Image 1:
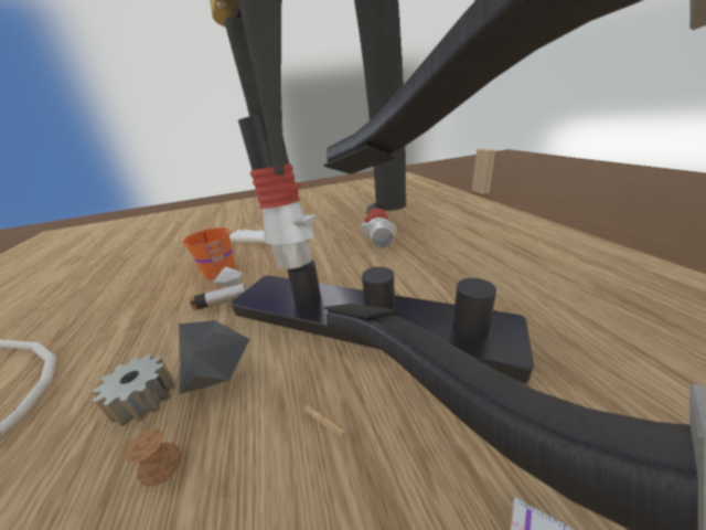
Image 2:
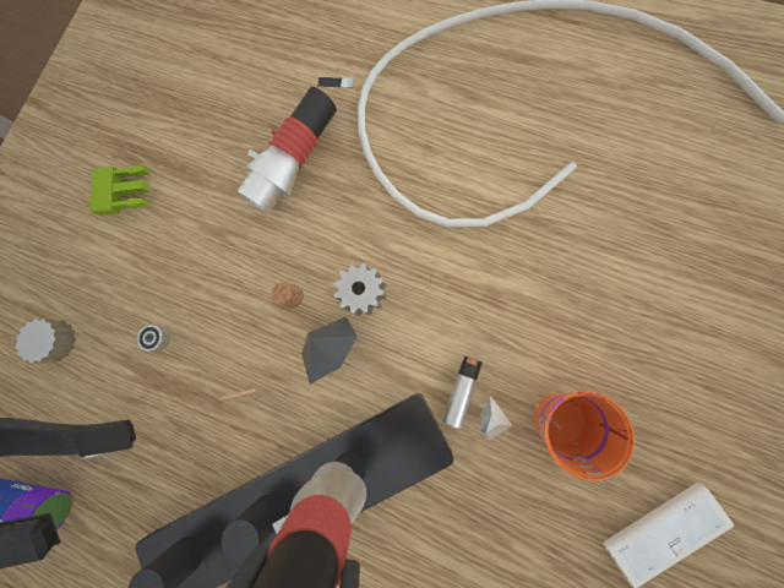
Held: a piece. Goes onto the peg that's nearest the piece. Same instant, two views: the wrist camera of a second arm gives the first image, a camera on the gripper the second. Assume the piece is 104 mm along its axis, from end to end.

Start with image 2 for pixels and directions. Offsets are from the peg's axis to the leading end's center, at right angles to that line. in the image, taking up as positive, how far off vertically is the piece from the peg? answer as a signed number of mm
+4.1 mm

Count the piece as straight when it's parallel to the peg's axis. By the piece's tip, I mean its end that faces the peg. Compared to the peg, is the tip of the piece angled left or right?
Left.

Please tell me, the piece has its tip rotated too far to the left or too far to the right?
Too far to the left.

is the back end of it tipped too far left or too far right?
right
